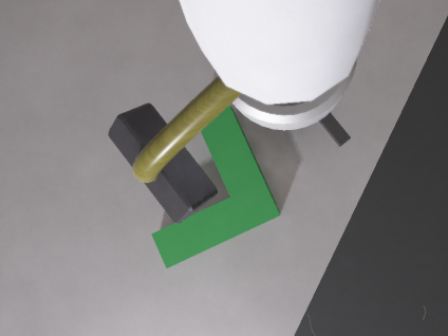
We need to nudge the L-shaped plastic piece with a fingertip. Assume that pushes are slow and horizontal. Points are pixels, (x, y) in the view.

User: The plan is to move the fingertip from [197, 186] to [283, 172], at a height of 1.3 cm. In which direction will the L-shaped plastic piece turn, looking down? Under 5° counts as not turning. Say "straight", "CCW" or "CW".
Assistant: CW
